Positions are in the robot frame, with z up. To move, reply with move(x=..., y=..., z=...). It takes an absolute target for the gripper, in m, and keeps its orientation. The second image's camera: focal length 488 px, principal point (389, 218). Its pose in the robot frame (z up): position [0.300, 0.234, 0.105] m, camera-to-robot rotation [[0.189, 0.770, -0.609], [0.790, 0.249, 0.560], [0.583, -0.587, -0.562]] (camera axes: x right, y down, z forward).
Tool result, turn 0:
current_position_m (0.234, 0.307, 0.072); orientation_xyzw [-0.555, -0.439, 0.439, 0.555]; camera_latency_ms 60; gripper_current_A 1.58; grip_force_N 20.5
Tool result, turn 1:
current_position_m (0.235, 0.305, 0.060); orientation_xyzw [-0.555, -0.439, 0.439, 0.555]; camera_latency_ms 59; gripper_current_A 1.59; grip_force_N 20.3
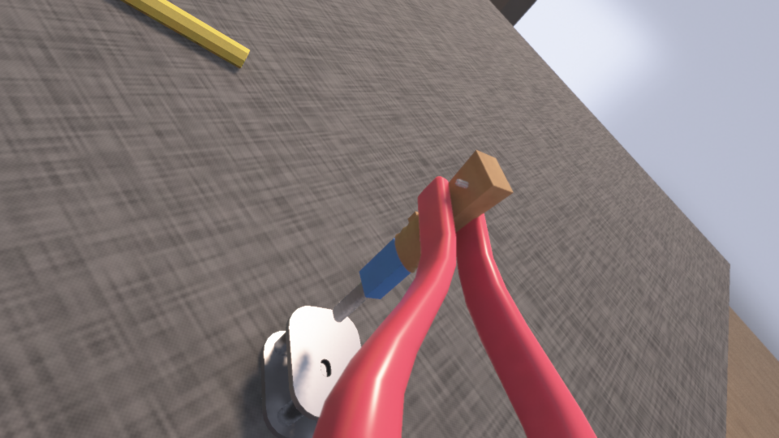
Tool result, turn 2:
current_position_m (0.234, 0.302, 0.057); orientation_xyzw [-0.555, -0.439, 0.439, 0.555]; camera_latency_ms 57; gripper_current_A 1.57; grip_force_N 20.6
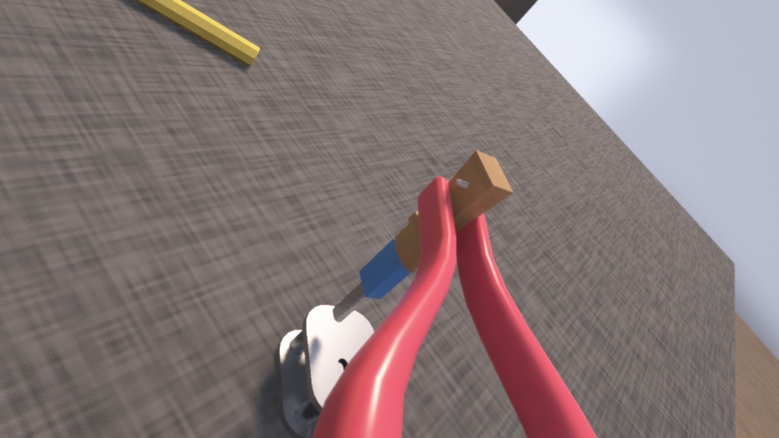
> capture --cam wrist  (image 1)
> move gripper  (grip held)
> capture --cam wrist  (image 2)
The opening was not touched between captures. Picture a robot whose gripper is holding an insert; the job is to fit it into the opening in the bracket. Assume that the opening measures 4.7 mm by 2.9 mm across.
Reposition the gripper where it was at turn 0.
move(x=0.234, y=0.307, z=0.072)
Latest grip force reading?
20.6 N
